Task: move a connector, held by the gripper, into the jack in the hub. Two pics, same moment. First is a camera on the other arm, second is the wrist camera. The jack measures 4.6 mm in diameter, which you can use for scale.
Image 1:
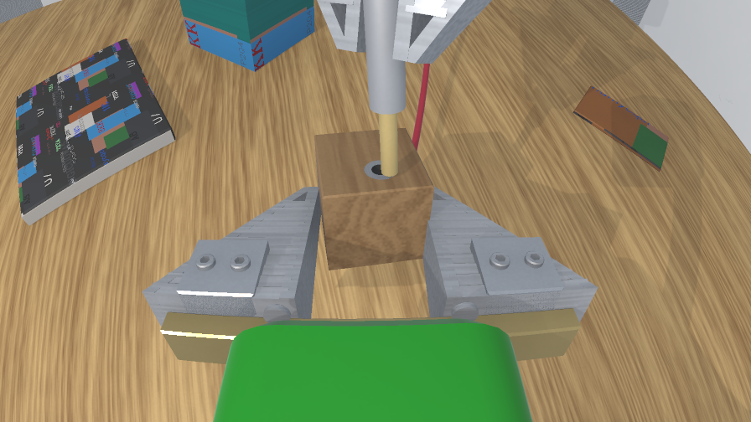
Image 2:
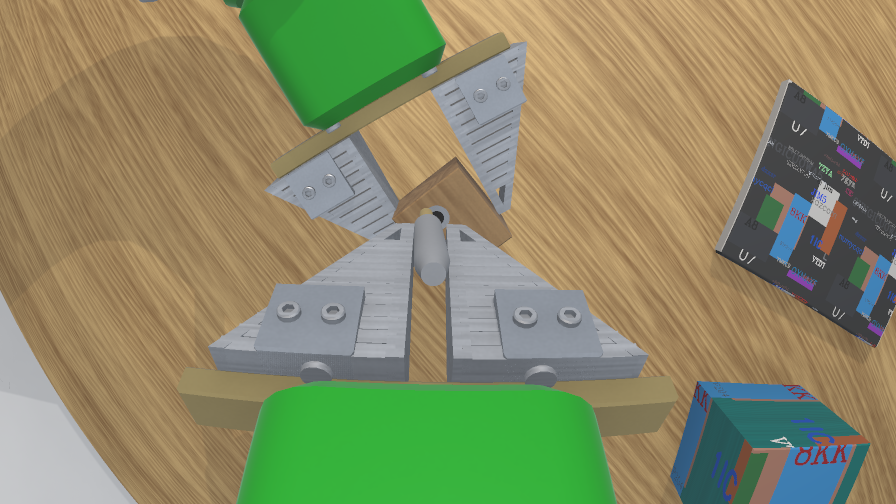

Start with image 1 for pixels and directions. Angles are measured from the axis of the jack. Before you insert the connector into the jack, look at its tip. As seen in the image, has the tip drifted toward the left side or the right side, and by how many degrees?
The right side, 4 degrees
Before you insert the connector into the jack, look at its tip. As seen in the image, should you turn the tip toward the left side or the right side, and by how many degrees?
The left side, 4 degrees
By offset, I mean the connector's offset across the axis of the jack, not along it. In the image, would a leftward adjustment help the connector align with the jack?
Yes
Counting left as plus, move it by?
2.2 mm
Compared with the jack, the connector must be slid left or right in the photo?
Left
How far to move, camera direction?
3.0 mm away from the camera.
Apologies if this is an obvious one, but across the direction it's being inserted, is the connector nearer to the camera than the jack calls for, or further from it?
nearer
